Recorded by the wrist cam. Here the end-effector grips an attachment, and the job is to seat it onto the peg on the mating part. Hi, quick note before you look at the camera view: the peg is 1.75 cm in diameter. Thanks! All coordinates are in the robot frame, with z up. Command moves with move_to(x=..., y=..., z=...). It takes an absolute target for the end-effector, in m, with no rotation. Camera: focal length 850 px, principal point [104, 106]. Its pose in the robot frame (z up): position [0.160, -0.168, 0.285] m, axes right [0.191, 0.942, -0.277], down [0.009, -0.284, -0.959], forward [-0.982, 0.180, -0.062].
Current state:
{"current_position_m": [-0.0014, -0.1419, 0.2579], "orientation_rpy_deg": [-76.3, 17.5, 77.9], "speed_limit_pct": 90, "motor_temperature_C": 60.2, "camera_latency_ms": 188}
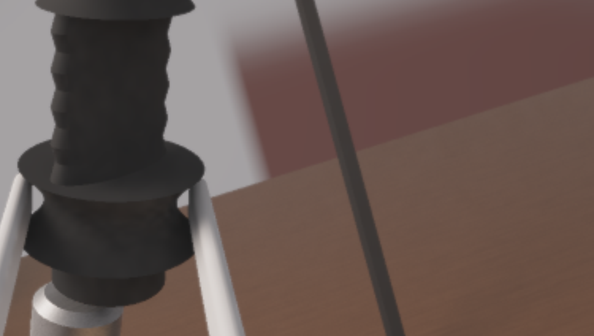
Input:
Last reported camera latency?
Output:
188 ms
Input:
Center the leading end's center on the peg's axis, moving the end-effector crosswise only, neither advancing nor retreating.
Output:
move_to(x=-0.0005, y=-0.1472, z=0.2594)
